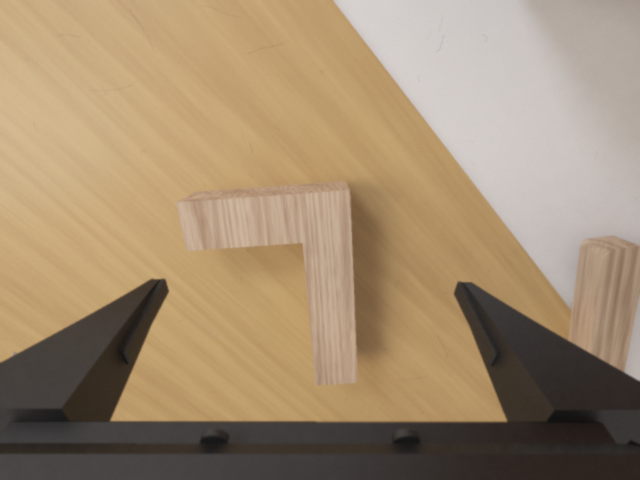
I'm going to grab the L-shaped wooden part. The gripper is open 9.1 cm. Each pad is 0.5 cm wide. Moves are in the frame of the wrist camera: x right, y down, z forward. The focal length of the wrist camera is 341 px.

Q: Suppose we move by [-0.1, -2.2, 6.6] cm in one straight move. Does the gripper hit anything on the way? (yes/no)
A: yes

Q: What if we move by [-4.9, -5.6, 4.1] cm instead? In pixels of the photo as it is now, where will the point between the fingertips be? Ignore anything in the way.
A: [201, 145]

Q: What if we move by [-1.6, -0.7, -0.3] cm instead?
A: [259, 264]
